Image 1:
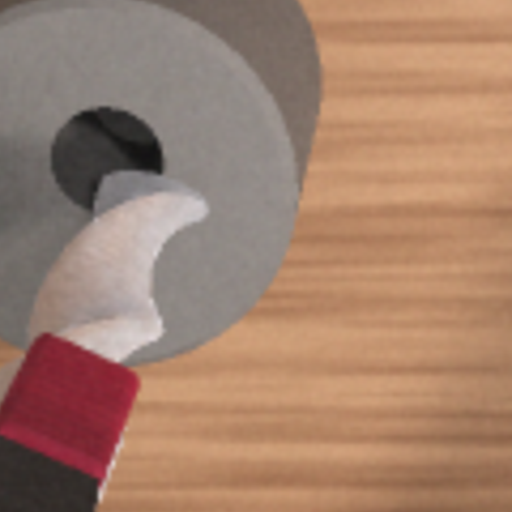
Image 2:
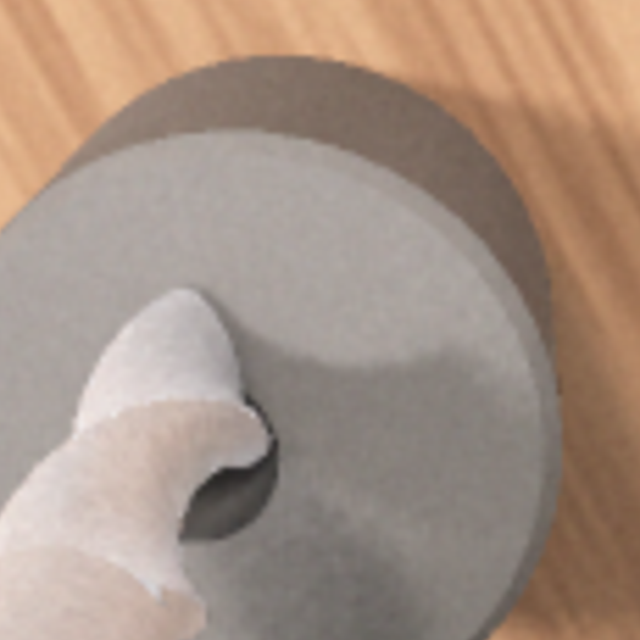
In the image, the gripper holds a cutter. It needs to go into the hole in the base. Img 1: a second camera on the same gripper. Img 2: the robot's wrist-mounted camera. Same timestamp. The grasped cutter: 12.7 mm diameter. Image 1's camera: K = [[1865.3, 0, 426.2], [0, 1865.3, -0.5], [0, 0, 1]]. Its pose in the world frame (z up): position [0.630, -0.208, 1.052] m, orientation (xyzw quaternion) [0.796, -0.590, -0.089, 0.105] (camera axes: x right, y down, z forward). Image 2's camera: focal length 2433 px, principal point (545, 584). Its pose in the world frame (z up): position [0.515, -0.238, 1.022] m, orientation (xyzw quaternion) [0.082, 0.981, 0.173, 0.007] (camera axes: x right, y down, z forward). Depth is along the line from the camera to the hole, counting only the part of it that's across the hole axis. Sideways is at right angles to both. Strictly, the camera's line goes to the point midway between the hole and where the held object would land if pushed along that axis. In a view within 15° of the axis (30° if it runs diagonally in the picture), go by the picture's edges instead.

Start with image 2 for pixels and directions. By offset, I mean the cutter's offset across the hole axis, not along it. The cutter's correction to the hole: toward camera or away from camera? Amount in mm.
Away from camera, 6.4 mm.
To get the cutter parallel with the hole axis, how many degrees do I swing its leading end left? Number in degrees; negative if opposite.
0
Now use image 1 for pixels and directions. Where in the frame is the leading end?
(154, 197)
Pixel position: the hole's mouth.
(107, 161)
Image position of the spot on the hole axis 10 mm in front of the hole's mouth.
(90, 194)
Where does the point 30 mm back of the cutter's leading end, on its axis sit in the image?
(103, 307)
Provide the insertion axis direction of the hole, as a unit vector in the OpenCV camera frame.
[0.02, -0.27, 0.96]
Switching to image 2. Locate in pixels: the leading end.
(199, 374)
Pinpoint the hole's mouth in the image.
(189, 458)
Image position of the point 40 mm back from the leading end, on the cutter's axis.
(102, 572)
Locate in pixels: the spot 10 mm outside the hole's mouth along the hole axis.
(171, 501)
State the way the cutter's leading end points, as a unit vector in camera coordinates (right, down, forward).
[0.00, -0.35, 0.94]
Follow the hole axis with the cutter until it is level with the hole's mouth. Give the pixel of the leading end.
(200, 370)
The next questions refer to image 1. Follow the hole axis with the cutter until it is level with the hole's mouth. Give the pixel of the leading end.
(155, 193)
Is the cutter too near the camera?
No
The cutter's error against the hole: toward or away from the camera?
Away
